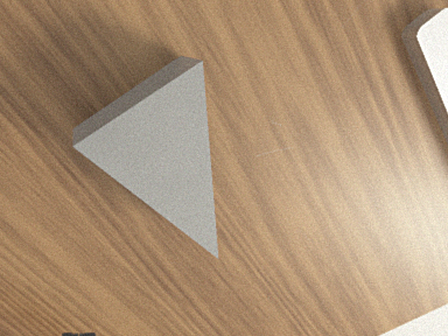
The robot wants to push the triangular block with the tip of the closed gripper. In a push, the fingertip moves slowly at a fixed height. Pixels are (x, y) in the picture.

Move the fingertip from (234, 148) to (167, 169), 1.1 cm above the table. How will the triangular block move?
It slides, and turns clockwise by about 25° (seen from above).
